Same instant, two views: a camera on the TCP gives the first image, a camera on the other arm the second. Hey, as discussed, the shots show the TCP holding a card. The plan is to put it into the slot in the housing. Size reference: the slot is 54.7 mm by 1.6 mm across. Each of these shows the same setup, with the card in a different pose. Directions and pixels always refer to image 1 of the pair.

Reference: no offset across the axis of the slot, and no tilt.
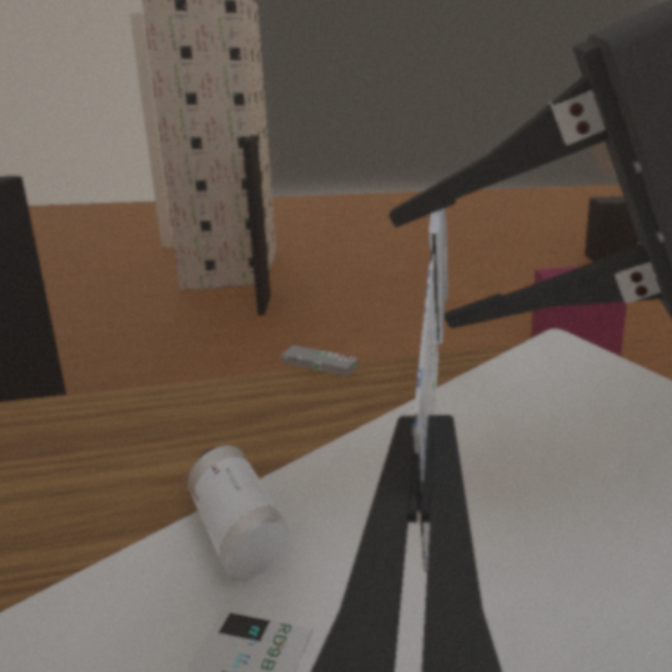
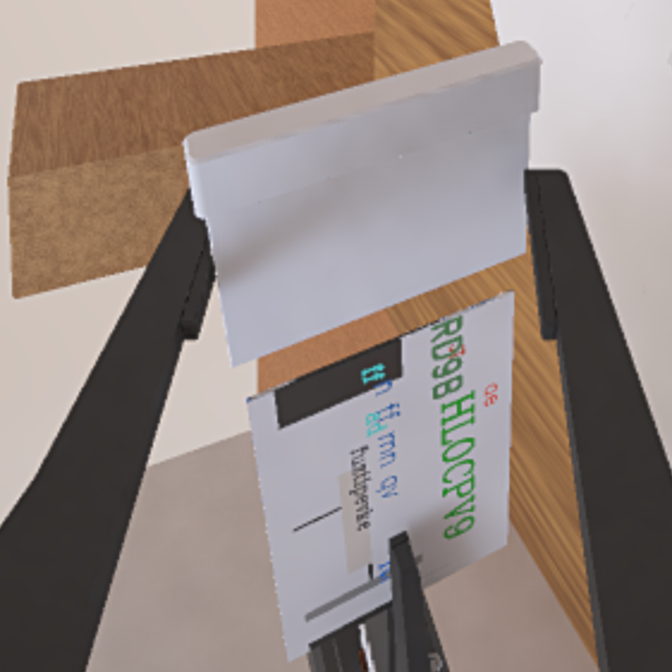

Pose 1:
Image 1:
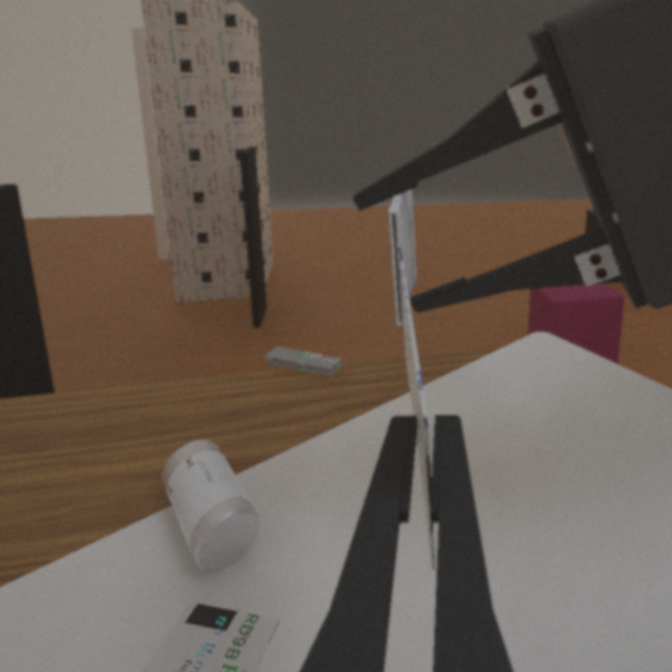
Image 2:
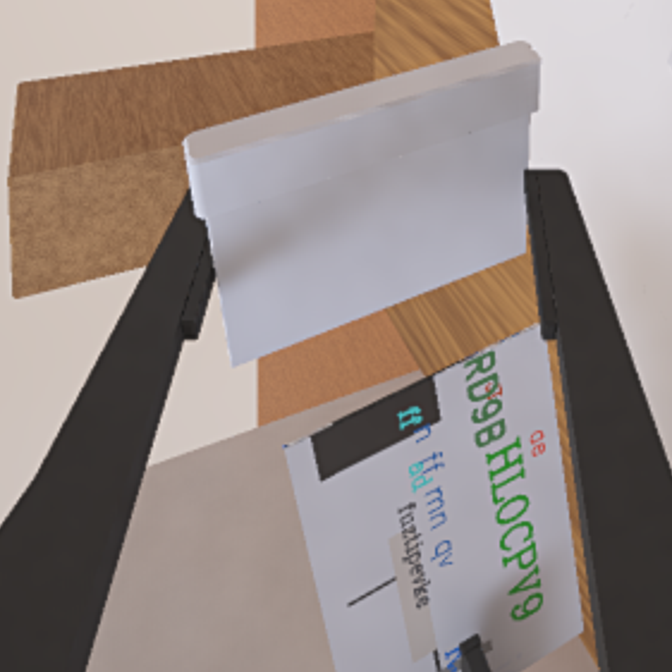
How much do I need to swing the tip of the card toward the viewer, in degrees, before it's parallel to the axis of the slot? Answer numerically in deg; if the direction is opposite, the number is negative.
-1
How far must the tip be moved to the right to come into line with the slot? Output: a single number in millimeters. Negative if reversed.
-5.4
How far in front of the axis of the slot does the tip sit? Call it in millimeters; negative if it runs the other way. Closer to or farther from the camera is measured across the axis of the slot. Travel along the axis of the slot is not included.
-3.7
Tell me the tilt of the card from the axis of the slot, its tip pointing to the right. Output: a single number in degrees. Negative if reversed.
-11
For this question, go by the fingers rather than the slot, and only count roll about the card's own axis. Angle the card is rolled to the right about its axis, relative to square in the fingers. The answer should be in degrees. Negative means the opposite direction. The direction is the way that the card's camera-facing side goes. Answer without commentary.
0
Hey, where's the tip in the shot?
[403, 304]
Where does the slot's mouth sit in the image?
[397, 270]
